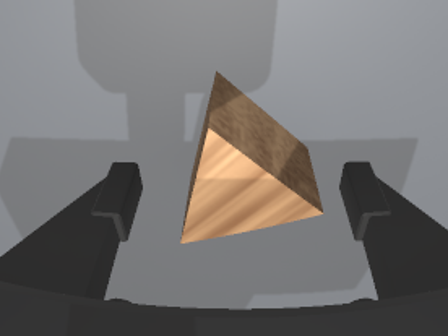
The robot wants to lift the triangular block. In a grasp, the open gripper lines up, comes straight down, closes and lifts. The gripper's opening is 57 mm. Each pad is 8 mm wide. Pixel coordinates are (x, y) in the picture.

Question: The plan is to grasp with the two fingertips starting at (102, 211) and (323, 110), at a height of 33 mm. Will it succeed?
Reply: No.
